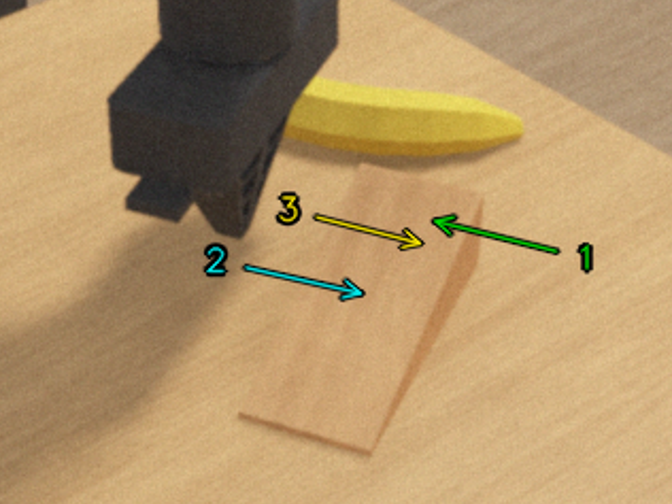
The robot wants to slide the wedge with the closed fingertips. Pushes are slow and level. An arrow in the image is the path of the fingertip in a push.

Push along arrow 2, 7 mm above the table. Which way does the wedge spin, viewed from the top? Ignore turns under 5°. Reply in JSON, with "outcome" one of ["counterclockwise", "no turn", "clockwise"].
{"outcome": "no turn"}
